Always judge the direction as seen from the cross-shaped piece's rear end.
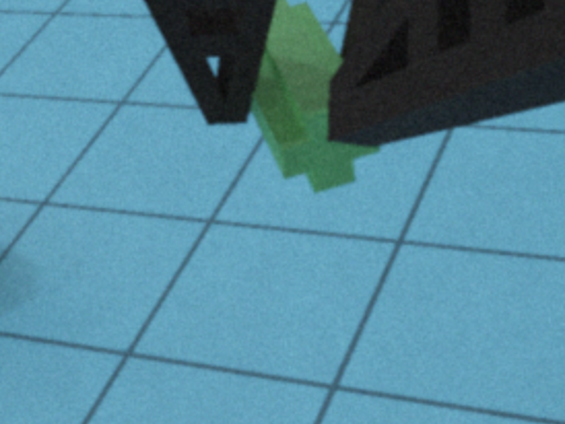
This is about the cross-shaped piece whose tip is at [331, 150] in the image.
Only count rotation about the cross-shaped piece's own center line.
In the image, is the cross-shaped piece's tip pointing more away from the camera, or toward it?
Toward
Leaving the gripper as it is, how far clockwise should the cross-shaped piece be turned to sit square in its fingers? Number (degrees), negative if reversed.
-15
